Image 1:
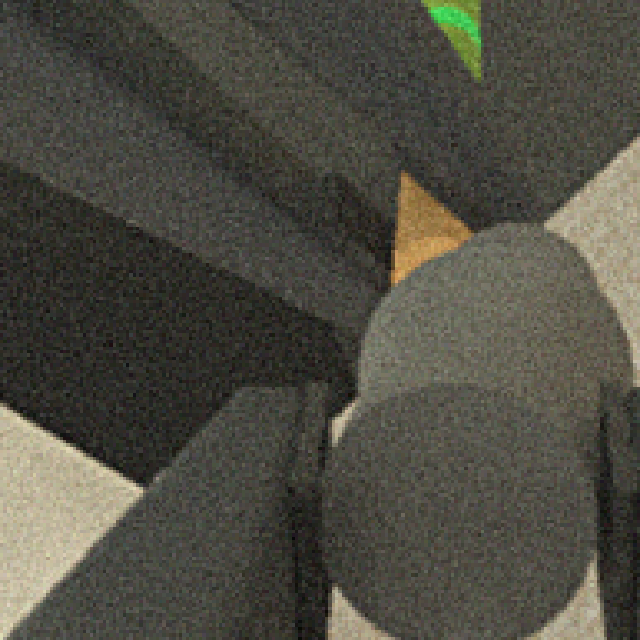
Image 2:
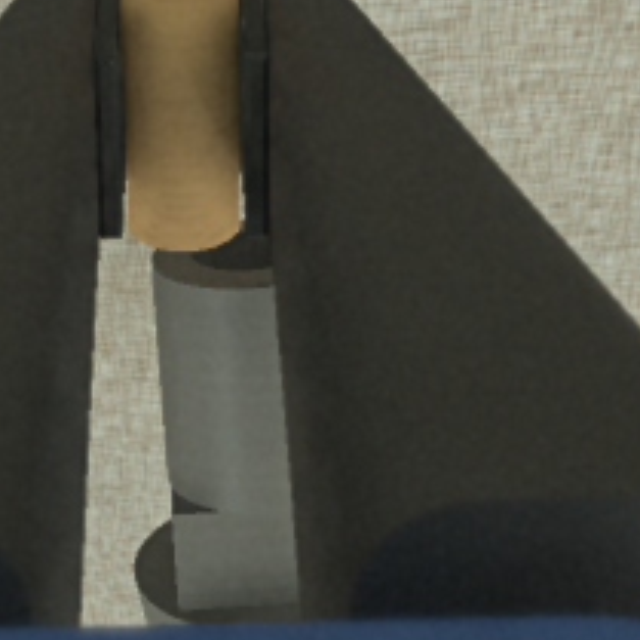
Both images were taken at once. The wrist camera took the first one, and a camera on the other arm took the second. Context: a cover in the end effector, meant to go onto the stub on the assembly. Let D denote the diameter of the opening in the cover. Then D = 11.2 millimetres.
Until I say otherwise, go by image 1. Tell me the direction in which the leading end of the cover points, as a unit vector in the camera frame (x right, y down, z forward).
[0.10, -0.23, 0.97]
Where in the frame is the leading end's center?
[517, 304]
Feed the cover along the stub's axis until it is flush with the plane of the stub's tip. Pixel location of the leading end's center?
[516, 281]
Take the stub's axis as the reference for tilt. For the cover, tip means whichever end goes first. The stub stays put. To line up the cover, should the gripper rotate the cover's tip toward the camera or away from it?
Rotate the tip 10° toward the camera.
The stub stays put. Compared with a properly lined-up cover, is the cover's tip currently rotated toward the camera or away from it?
The tip is rotated 10° away from the camera.
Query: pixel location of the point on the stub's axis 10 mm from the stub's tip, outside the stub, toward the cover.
[436, 311]
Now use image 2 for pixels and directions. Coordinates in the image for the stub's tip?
[184, 222]
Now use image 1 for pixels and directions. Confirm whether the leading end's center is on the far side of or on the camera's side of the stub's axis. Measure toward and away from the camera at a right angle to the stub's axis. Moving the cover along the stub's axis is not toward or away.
Far side
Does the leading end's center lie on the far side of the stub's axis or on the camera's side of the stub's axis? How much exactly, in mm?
Far side, 0.6 mm
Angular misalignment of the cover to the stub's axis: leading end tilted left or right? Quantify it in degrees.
Right, 5°
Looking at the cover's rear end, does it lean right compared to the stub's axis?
No
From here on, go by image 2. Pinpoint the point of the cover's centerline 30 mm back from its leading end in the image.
[267, 536]
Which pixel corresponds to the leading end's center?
[247, 250]
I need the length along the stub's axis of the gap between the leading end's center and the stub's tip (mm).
7.1 mm
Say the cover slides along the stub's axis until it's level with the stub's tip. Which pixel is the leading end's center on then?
[247, 185]
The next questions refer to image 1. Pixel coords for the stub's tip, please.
[437, 278]
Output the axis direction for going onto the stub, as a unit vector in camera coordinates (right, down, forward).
[0.01, -0.39, 0.92]
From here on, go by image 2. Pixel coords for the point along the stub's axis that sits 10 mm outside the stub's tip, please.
[185, 315]
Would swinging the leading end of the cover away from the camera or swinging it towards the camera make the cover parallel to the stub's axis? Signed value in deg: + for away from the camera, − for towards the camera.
-10
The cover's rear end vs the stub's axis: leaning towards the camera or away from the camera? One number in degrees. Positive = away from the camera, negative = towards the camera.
-10
